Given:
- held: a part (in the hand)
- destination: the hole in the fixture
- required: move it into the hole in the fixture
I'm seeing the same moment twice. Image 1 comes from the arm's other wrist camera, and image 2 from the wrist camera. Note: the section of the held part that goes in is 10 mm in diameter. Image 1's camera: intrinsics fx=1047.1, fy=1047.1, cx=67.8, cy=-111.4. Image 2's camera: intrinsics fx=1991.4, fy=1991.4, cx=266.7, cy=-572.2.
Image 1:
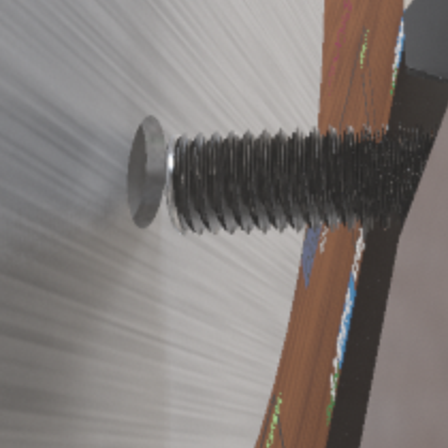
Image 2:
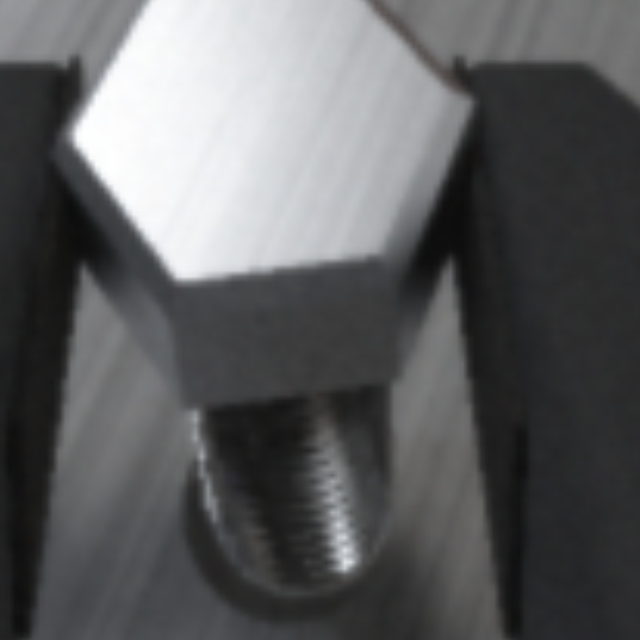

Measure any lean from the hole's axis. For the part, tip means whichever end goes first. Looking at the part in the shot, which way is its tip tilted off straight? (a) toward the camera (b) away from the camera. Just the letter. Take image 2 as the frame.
a

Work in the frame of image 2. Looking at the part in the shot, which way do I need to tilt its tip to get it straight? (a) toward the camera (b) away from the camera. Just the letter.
b

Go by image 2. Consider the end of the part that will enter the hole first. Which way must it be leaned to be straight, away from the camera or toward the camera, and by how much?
Away from the camera, 5°

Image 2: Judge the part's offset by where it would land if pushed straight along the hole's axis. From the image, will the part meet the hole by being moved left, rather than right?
Yes

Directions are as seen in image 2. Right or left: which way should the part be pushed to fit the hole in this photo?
It should be pushed to the left.

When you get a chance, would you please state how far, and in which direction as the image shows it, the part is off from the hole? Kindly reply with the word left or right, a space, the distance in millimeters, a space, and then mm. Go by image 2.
right 0.9 mm

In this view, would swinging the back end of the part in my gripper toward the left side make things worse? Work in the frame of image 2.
Yes

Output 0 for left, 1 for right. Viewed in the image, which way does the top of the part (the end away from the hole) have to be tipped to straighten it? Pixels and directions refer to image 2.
1
